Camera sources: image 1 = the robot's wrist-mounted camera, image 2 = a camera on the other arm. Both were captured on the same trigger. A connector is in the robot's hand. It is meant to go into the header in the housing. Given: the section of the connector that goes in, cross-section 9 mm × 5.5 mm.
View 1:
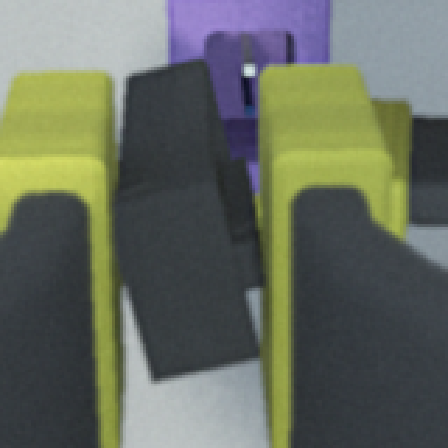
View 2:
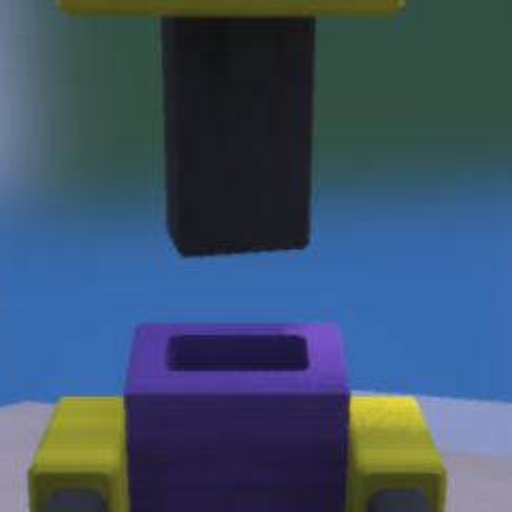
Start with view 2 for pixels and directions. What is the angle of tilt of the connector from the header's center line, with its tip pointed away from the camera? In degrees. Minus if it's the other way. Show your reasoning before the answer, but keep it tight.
Tip at x=237, y=241
10 mm back along its center line: x=237, y=91
If it were straight, that would be at x=237, y=91
The difference has a component of 0.0 px nearer to the camera
At about 3.54 px/mm, that's 0.0 / 3.54 = 0.0 mm
Its back end leans asin(0.0 / 10) = 0° that way
Final answer: 0
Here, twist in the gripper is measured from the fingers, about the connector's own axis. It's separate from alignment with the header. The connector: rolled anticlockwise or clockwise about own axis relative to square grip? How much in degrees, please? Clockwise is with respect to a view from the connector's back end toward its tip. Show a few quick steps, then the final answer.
Across its tip, its midline runs from x=172, y=246 to x=300, y=237
Square in the fingers, that would run from x=171, y=241 to x=303, y=241
So it's rolled about 12° anticlockwise
Final answer: Anticlockwise, 12°
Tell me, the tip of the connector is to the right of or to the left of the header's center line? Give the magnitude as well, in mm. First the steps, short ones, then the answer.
Tip at x=237, y=241, header at x=237, y=352
Gap along the axis ≈ 6.1 mm
Pushed straight in, it lands at x=237, y=325
Its miss has a component of 0.2 px to the right
Scale that way ≈ 14.41 px/mm
Offset = 0.2 / 14.41 = 0.0 mm
Final answer: 0.0 mm
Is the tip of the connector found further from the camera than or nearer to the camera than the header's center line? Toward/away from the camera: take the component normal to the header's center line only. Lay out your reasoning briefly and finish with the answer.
View 2: tip at x=237, y=241, header at x=237, y=352
View 1: tip at x=181, y=128, header at x=250, y=98
Let g be the gap along the axis, d the offset away from view 2's camera, and s the offset to the right in view 2
s ≈ 0.0 mm
In view 2 it looks 7.5 mm out along the axis: 0.92 g + 0.4 d = 7.5
In view 1 it looks -4.8 mm across the axis (right is positive): -0.99 d + 0.12 s = -4.8
Solving: g = 6.0 mm, d = 4.8 mm
Final answer: Further
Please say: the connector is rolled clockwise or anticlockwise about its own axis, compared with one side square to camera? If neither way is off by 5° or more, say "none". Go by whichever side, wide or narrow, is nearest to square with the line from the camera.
Anticlockwise
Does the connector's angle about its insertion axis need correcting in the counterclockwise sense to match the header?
No.
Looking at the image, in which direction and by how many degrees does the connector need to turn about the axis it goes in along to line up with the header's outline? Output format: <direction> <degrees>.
clockwise 12
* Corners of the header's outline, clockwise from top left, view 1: x=204, y=31, x=294, y=29, x=294, y=162, x=207, y=164
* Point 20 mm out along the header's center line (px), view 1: x=264, y=205
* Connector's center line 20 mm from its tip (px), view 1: x=182, y=248
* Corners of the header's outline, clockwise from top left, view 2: x=168, y=335, x=306, y=335, x=310, y=371, x=163, y=371
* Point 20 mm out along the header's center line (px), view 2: x=237, y=43
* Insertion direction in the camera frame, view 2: [0.00, 0.86, 0.52]
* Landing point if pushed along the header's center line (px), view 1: x=180, y=99
